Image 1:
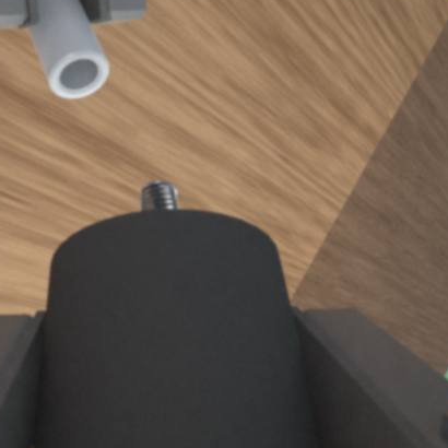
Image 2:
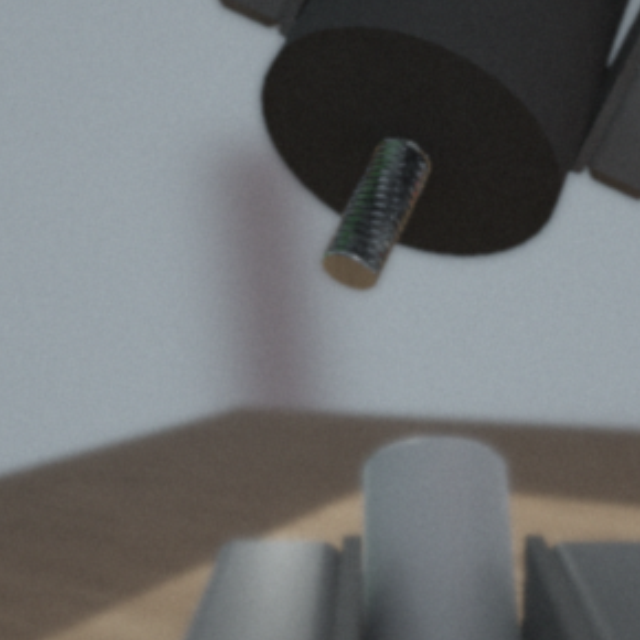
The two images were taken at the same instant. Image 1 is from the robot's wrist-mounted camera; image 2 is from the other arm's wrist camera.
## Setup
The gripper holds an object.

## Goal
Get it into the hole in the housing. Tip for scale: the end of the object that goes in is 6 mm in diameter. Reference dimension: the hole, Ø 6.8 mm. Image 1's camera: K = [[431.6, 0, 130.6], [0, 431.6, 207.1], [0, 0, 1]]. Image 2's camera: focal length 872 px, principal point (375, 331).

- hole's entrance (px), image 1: (80, 77)
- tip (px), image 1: (158, 190)
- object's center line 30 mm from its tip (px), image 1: (170, 384)
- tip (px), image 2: (347, 273)
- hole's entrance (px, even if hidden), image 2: (434, 466)
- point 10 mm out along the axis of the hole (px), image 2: (429, 352)
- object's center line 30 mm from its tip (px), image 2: (454, 55)
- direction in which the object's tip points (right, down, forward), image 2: [-0.37, 0.82, -0.44]
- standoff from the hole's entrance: 22 mm
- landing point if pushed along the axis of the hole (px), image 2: (343, 491)
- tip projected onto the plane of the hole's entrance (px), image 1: (112, 93)

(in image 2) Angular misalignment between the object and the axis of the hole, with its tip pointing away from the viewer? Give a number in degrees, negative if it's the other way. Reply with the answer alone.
4

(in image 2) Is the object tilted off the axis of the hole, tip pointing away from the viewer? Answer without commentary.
yes

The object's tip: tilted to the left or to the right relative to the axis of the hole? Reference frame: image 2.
left

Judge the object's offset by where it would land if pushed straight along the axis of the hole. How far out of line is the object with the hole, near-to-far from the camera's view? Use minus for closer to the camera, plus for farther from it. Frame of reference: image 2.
+5 mm

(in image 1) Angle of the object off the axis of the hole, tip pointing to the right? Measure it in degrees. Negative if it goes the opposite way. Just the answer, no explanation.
17

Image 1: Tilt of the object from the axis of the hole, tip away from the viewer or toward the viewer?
away

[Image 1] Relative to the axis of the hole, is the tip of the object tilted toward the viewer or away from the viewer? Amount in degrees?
away, 14°

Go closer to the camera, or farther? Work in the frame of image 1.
Closer.
